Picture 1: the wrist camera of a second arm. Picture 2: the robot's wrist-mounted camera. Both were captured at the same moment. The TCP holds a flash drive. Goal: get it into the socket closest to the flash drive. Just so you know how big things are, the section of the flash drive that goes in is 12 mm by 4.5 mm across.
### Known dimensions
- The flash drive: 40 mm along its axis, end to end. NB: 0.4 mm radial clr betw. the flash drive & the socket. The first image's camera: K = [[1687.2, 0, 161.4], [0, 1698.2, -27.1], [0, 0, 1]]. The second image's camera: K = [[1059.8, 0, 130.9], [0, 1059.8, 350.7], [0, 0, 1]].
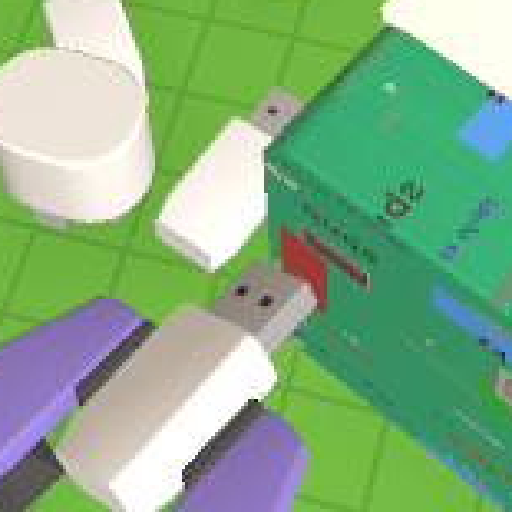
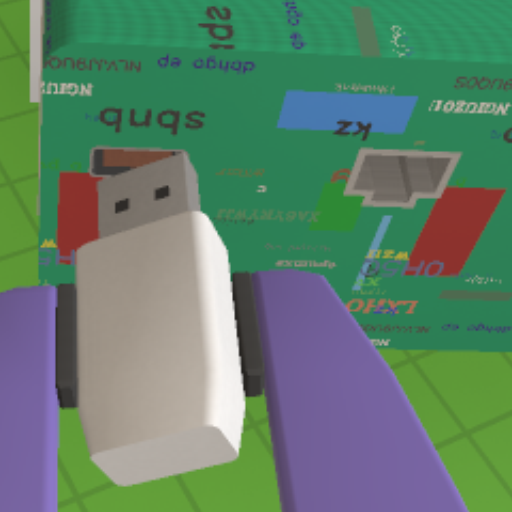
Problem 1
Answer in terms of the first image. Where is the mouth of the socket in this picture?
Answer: [334, 256]
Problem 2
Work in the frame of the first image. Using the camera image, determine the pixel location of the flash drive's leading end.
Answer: [285, 279]
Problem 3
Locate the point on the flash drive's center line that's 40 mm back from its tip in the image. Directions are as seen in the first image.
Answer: [95, 485]
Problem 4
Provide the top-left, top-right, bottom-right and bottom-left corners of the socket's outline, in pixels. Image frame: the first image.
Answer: [301, 224], [367, 273], [366, 289], [302, 240]
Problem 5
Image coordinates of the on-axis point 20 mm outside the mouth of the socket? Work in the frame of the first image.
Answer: [247, 350]
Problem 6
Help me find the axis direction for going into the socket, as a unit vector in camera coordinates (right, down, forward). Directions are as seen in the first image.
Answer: [0.68, -0.62, 0.39]
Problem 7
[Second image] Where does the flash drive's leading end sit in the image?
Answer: [146, 176]
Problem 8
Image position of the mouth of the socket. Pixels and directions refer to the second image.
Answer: [138, 163]
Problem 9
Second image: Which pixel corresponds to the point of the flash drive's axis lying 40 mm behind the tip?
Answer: [164, 454]
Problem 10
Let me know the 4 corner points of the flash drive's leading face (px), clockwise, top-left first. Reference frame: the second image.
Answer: [96, 180], [184, 150], [197, 173], [111, 202]
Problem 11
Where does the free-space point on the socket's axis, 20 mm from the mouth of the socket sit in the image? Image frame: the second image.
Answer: [143, 277]
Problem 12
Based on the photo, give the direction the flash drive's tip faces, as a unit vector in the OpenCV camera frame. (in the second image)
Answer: [-0.04, -0.82, 0.57]
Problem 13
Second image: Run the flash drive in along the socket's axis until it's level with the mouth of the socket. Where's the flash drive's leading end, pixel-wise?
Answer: [144, 115]
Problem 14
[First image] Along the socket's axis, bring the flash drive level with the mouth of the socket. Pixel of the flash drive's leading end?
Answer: [333, 227]
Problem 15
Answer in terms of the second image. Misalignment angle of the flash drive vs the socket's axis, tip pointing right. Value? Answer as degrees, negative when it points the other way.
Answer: -1
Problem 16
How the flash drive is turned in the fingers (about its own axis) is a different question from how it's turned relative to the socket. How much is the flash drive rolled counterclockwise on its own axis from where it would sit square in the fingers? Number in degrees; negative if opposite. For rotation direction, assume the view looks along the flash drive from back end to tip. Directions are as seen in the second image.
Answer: 20
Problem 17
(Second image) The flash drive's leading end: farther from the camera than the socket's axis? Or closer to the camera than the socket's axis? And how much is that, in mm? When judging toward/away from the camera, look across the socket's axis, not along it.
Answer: Closer, 9 mm
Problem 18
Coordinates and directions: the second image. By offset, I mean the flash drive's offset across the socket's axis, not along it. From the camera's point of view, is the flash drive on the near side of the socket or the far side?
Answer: The near side.
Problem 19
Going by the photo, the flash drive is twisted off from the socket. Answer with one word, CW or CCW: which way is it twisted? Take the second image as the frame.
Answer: CCW
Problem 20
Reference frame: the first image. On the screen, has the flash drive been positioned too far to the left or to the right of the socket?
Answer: It has been positioned too far to the left.
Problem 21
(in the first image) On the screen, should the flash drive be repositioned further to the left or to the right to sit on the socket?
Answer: It should be repositioned further to the right.
